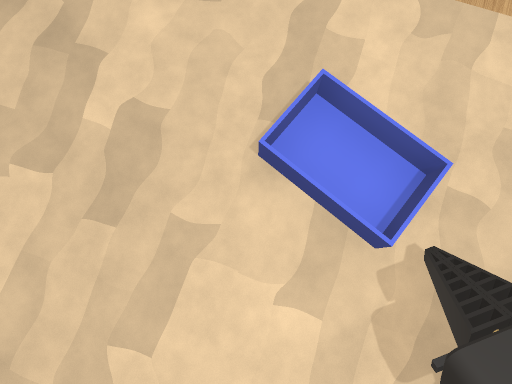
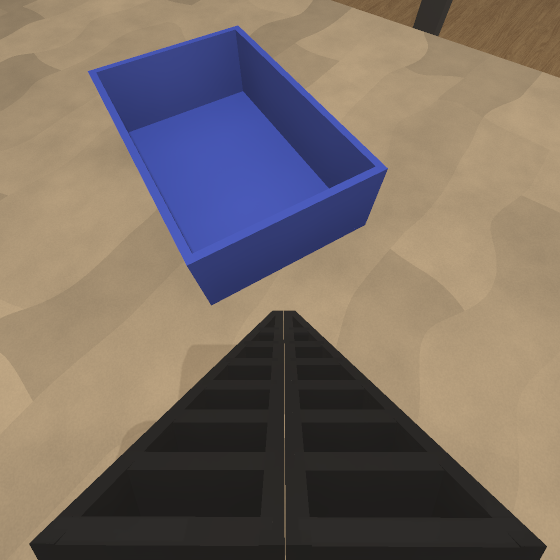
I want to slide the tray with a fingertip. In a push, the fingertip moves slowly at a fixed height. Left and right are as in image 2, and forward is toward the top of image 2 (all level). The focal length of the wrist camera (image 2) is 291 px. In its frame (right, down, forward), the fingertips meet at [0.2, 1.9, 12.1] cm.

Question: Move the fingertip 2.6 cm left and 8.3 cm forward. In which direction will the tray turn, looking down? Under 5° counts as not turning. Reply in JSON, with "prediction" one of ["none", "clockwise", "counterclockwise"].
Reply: {"prediction": "none"}

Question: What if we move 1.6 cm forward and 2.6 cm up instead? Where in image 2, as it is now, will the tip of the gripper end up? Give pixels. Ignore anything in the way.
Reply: [283, 261]
